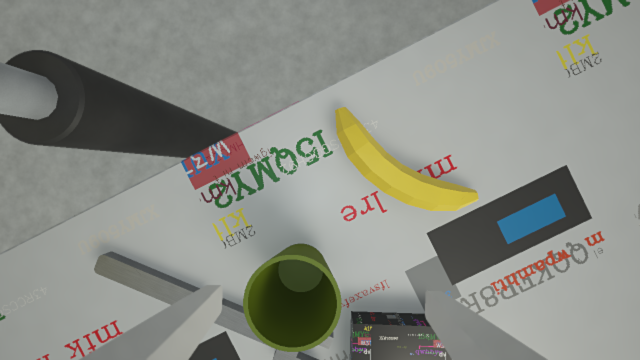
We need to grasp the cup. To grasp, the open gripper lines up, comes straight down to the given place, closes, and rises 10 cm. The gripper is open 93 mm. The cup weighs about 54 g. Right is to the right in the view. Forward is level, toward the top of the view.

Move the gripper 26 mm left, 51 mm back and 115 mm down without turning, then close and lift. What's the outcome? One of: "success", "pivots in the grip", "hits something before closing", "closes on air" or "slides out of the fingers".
success

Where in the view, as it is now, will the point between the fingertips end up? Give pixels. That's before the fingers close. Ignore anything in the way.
[293, 301]
